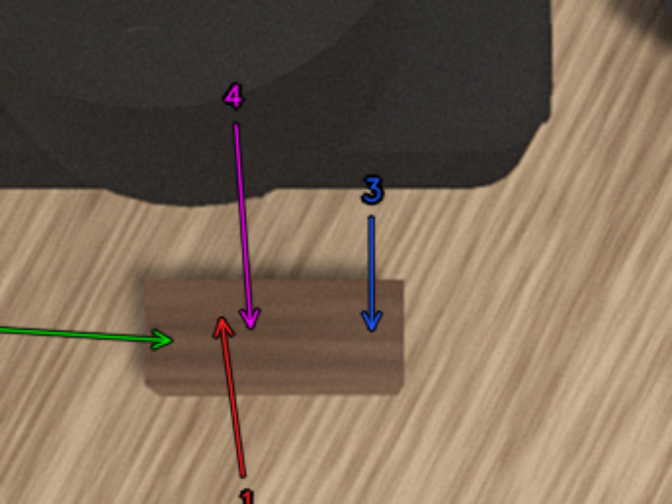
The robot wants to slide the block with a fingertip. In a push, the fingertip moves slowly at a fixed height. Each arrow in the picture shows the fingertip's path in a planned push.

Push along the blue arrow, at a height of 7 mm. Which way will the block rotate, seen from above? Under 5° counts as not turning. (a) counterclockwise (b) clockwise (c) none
b

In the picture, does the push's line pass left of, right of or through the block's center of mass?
Right of it

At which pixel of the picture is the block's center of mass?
[276, 340]

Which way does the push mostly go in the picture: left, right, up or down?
down
